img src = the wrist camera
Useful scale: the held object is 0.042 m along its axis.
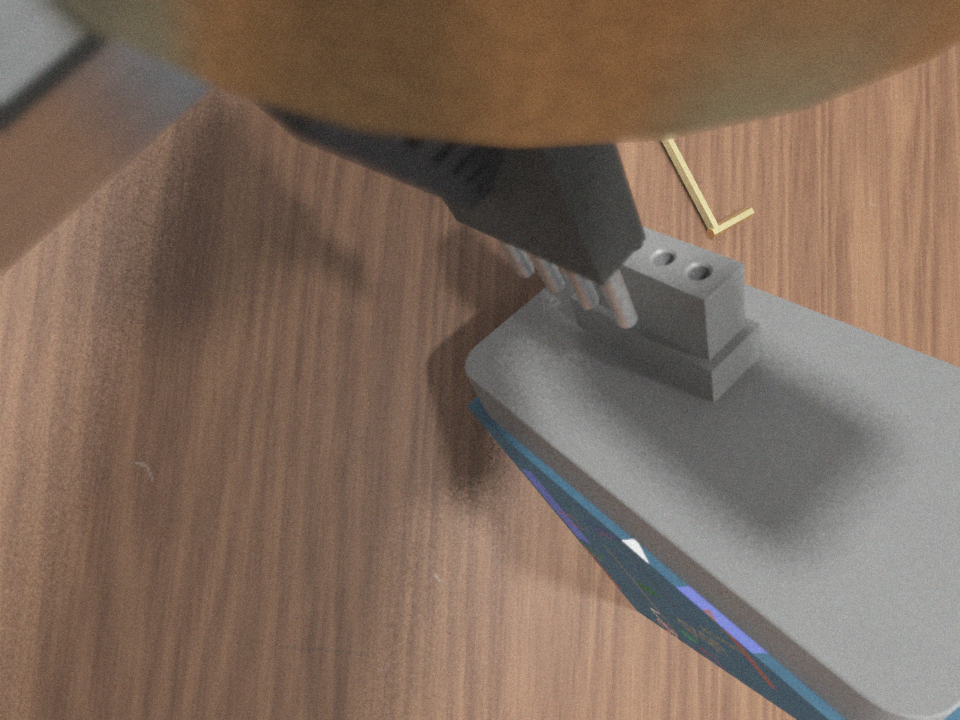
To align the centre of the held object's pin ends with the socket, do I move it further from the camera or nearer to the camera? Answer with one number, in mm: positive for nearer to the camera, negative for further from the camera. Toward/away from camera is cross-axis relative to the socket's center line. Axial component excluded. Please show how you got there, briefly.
Leading end at (572, 293), socket at (646, 250)
Gap along the axis ≈ 9.0 mm
Pushed straight in, it lands at (583, 329)
Its miss has a component of 61.7 px nearer to the camera
Scale that way ≈ 3.56 px/mm
Offset = 61.7 / 3.56 = 17.3 mm
Answer: -17.3

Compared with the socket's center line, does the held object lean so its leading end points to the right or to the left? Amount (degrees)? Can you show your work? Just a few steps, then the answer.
Leading end at (572, 293)
20 mm back along its center line: (529, 208)
If it were straight, that would be at (543, 195)
The difference has a component of 15.3 px to the left
At about 6.9 px/mm, that's 15.3 / 6.9 = 2.2 mm
Its tail end leans asin(2.2 / 20) = 6° that way, so its leading end points to the right
Answer: Right, 6 degrees

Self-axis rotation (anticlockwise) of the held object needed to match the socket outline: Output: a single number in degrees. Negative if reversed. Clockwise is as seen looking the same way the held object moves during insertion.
-2

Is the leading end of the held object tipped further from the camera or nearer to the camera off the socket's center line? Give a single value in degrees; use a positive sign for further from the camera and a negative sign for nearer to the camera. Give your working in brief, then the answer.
Leading end at (572, 293)
20 mm back along its center line: (529, 208)
If it were straight, that would be at (543, 195)
The difference has a component of 6.7 px nearer to the camera
At about 3.81 px/mm, that's 6.7 / 3.81 = 1.8 mm
Its tail end leans asin(1.8 / 20) = 5° that way, so its leading end points further from the camera
Answer: 5
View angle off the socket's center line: 51 degrees
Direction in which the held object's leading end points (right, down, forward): [0.43, 0.54, 0.72]
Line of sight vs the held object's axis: 44 degrees
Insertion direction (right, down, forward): [0.33, 0.64, 0.70]
